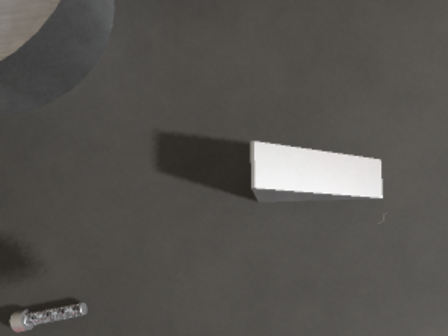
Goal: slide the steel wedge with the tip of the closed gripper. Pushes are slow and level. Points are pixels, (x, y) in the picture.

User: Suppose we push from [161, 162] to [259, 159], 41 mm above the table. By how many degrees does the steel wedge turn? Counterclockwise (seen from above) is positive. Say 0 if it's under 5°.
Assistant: 0
